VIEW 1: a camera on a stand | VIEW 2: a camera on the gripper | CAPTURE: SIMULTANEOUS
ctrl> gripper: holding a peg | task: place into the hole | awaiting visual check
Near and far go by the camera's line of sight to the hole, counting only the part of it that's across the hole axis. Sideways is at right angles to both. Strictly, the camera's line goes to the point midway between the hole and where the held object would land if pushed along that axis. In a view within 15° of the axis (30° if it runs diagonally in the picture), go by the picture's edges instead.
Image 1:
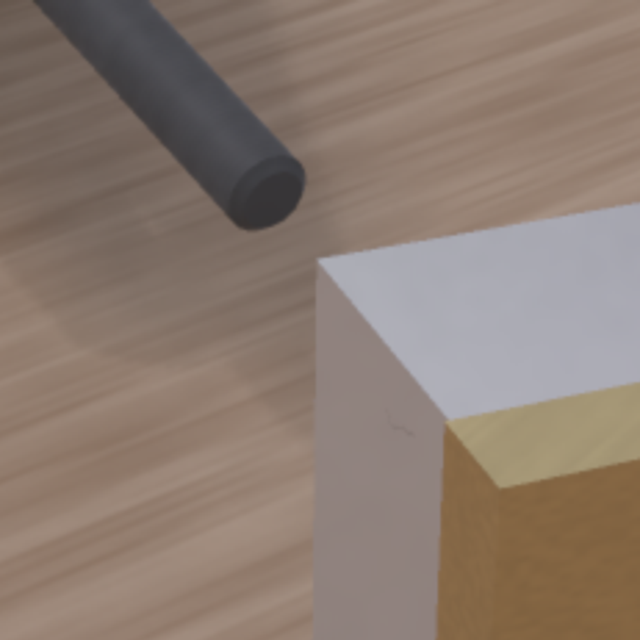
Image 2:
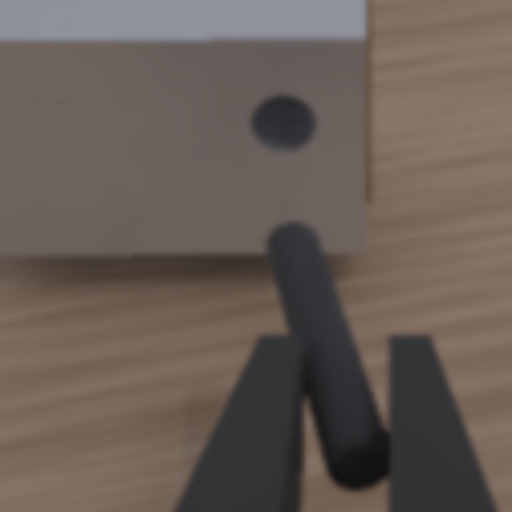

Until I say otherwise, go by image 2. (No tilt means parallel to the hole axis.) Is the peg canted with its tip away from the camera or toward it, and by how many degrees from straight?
Tip away from the camera, 10.8°

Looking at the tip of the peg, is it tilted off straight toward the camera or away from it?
Away
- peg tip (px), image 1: (273, 200)
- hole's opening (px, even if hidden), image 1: (467, 399)
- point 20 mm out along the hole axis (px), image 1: (337, 244)
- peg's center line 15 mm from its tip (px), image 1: (156, 72)
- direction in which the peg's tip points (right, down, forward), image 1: [0.60, 0.66, -0.44]
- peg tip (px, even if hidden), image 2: (292, 244)
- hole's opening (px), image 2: (283, 123)
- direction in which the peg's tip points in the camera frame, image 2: [-0.18, -0.45, 0.87]
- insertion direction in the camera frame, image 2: [-0.01, -0.61, 0.79]
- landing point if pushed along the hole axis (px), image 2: (299, 120)
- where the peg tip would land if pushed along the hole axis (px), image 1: (438, 399)

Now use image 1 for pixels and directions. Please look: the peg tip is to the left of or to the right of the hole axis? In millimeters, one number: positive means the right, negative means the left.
-1

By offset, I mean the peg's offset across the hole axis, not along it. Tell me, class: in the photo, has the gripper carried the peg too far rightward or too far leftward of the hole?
It has carried it too far leftward.

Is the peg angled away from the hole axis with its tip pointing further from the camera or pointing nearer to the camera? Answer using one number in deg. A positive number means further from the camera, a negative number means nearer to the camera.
13.7

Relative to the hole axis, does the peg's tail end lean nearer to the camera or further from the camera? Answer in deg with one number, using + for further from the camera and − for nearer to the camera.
-13.7
